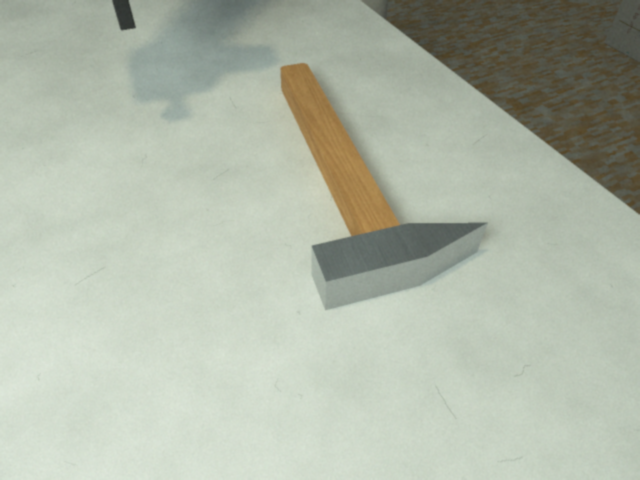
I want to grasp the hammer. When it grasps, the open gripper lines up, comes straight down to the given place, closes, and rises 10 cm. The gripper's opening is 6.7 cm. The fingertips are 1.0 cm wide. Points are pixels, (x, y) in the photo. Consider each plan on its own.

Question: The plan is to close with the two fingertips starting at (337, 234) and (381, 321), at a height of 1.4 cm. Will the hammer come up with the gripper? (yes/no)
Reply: yes

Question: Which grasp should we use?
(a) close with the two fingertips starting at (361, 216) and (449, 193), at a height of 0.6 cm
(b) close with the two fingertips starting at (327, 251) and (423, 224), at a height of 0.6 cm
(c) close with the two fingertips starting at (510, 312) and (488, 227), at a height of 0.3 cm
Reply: (b)
